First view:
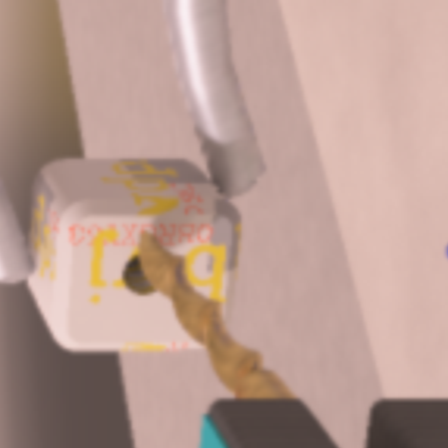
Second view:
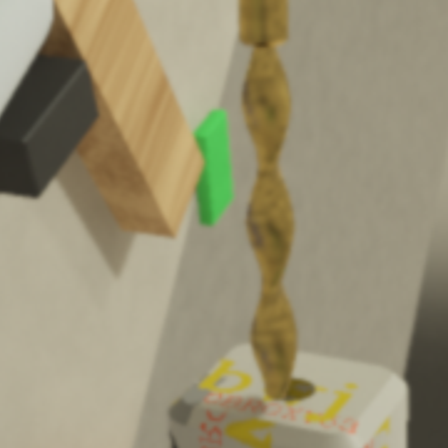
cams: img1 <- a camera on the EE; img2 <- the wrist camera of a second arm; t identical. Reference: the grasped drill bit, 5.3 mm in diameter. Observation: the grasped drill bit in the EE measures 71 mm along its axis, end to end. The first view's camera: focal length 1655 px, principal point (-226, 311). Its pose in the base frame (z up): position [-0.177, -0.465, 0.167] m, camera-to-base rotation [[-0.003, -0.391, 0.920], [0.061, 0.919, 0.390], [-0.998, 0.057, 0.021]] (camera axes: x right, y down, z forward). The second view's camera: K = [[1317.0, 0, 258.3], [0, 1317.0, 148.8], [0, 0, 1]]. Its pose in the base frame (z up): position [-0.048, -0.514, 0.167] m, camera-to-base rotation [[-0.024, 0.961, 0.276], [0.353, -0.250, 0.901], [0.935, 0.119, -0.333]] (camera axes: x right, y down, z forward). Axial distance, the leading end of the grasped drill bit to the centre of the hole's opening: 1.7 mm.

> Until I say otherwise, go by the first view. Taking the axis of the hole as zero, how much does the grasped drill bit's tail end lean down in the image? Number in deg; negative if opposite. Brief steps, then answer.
Leading end at (151, 247)
30 mm back along its center line: (229, 352)
If it were straight, that would be at (218, 340)
The difference has a component of 12.2 px down in the image
At about 8.39 px/mm, that's 12.2 / 8.39 = 1.5 mm
Its tail end leans asin(1.5 / 30) = 3° that way, so its leading end points up in the image
=> +3

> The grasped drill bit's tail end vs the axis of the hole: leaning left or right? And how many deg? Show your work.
Leading end at (151, 247)
30 mm back along its center line: (229, 352)
If it were straight, that would be at (218, 340)
The difference has a component of 12.9 px right
At about 9.06 px/mm, that's 12.9 / 9.06 = 1.4 mm
Its tail end leans asin(1.4 / 30) = 3° that way, so its leading end points left
=> right, 3°

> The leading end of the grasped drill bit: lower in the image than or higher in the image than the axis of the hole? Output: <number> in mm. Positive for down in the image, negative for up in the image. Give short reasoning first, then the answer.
Leading end at (151, 247), hole at (145, 273)
Gap along the axis ≈ 1.7 mm
Pushed straight in, it lands at (148, 242)
Its miss has a component of 30.7 px up in the image
Scale that way ≈ 7.35 px/mm
Offset = 30.7 / 7.35 = 4.2 mm
=> -4.2
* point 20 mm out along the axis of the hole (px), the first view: (187, 334)
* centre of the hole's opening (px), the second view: (289, 389)
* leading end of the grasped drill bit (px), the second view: (275, 391)
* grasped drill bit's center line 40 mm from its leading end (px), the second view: (263, 32)
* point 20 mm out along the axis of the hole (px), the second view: (288, 223)
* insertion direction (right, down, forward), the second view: [0.01, 0.96, 0.28]
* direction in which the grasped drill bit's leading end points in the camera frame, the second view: [0.03, 0.98, 0.22]
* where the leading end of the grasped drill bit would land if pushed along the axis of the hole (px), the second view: (275, 404)

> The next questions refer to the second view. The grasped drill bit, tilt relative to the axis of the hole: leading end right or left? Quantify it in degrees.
right, 1°

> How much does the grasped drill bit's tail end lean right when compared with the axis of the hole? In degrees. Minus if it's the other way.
-1

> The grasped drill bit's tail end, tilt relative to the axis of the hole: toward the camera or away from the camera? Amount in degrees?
away, 4°
